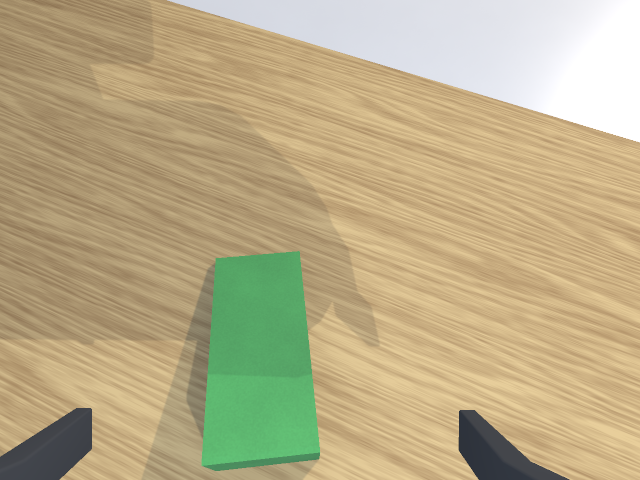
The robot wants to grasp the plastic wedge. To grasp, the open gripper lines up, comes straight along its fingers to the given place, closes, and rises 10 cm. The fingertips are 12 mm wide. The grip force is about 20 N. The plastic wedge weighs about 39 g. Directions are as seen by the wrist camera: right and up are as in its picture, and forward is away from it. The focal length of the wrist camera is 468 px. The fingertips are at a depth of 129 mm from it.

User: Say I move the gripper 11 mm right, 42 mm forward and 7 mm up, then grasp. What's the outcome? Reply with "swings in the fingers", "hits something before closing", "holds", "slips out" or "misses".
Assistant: holds

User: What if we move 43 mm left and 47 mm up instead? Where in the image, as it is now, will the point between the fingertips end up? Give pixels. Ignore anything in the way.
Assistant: [120, 259]

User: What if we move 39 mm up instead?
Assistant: [276, 289]
